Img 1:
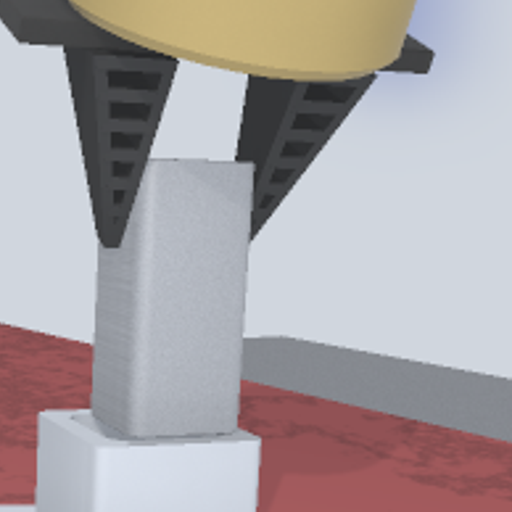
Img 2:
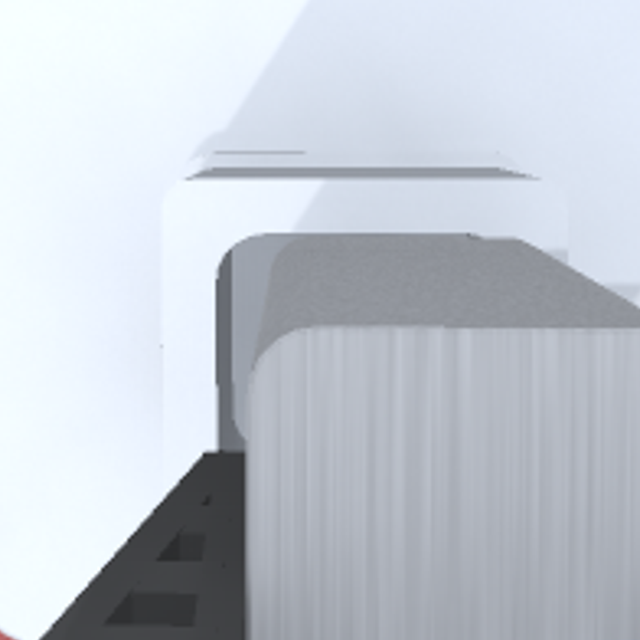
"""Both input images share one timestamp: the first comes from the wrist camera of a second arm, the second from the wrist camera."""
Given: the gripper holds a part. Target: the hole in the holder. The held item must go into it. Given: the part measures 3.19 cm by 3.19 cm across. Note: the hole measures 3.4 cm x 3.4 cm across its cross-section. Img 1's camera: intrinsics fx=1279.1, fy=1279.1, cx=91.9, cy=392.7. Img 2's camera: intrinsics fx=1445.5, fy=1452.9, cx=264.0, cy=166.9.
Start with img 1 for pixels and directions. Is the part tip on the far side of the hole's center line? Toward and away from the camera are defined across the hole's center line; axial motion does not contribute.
yes
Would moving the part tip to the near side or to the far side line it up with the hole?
near side
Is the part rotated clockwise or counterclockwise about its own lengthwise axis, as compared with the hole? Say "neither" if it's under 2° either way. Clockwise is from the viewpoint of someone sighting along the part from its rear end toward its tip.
neither
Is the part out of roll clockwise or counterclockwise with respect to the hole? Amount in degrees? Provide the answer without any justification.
0°
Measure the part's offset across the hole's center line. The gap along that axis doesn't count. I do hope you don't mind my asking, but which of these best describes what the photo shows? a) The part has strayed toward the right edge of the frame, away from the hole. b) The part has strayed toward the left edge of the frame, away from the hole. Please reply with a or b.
a
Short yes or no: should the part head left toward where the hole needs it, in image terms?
Yes
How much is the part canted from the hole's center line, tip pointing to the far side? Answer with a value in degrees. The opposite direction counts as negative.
0
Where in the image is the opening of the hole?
(146,425)
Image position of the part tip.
(162,423)
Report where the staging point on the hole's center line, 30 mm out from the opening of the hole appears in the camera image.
(152,312)
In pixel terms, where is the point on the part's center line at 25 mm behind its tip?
(167,330)
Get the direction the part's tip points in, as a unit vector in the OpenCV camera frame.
[-0.04, 0.98, 0.18]
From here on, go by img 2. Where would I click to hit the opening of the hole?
(364,381)
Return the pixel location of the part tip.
(408,376)
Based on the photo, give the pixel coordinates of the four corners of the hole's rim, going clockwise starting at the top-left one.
(215,233), (513,232), (512,529), (217,529)
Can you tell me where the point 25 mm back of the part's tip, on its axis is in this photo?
(427,423)
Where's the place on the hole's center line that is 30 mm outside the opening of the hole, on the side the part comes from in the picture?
(378,439)
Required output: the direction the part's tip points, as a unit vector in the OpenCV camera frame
[0.02, -0.04, 1.00]
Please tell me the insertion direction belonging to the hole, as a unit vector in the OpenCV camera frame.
[0.02, -0.03, 1.00]
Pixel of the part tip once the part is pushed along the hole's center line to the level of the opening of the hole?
(408,375)
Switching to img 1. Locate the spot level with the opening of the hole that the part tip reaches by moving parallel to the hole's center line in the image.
(162,423)
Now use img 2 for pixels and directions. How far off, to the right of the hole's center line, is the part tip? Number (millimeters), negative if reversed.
5.0
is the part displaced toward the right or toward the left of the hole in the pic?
toward the right
